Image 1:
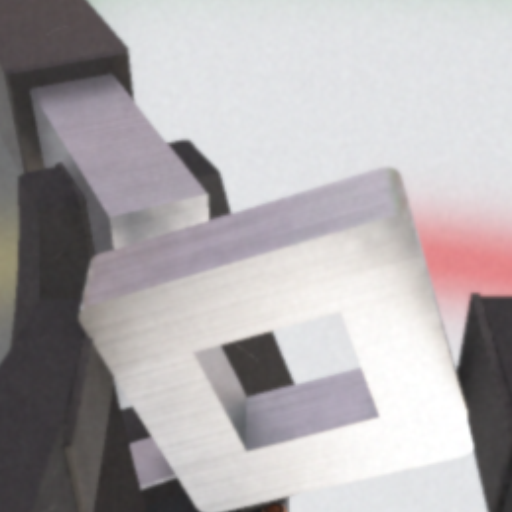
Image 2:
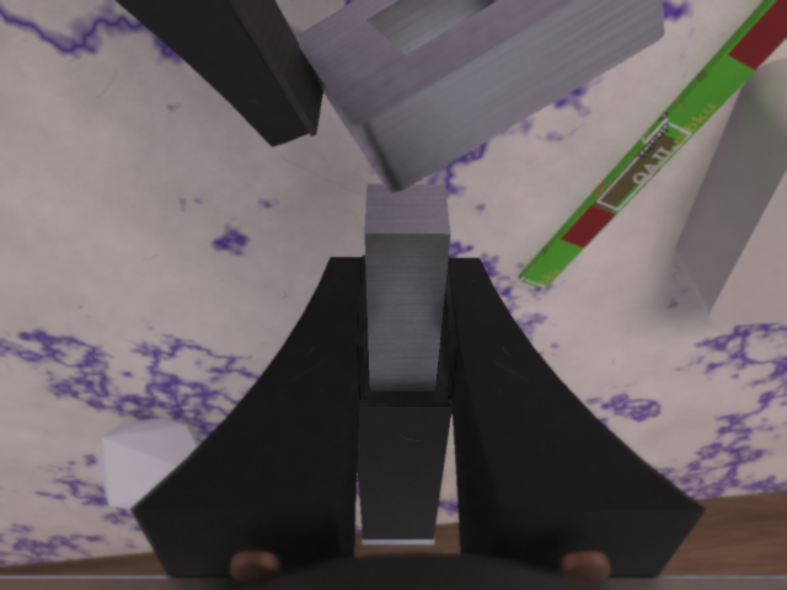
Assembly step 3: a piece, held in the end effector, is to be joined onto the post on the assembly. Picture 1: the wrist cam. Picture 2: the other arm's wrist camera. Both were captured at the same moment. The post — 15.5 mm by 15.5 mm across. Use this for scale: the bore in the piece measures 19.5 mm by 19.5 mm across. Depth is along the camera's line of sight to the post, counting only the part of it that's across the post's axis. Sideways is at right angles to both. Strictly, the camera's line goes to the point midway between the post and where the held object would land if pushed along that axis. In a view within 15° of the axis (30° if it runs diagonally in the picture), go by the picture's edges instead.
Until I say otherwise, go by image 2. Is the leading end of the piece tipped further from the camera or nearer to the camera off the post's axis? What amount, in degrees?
Further, 4°
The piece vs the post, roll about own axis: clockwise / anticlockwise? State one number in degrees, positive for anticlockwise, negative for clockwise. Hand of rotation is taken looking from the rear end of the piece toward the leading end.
19
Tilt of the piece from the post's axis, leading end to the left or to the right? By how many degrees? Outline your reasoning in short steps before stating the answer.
Leading end at x=466, y=68
10 mm back along its center line: x=444, y=7
If it were straight, that would be at x=473, y=0
The difference has a component of 27.8 px to the left
At about 6.92 px/mm, that's 27.8 / 6.92 = 4.0 mm
Its rear end leans asin(4.0 / 10) = 24° that way, so its leading end points to the right
Answer: Right, 24°
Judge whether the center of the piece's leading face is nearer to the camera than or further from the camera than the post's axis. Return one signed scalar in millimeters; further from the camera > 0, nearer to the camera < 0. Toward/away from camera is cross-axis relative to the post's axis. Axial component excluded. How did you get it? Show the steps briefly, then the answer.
Image 2: leading end at x=466, y=68, post at x=406, y=207
Image 1: leading end at x=288, y=332, post at x=163, y=249
Let g be the gap along the axis, d the offset away from image 2's camera, and s the offset to the right in image 2
s ≈ 8.7 mm
In image 2 it looks 21.8 mm out along the axis: 0.8 g + 0.59 d - 0.03 s = 21.8
In image 1 it looks 18.9 mm out along the axis: 0.6 g - 0.7 d + 0.38 s = 18.9
Solving: g = 27.0 mm, d = 0.8 mm
Answer: 0.8
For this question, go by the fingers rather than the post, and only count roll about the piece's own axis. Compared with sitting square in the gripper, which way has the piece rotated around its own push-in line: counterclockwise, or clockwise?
It has rotated counterclockwise, by 19 degrees.
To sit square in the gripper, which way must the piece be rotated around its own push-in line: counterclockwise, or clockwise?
It must be rotated clockwise, by 19 degrees.
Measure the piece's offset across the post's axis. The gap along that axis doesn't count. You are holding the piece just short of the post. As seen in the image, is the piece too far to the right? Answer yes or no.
Yes
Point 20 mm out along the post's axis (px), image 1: x=211, y=320
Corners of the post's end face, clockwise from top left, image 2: x=367, y=184, x=445, y=184, x=450, y=233, x=364, y=233
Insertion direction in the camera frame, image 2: [-0.01, 0.71, 0.71]
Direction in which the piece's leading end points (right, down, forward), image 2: [0.40, 0.63, 0.67]
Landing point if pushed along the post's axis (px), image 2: x=452, y=208
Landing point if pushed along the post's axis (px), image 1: x=215, y=236
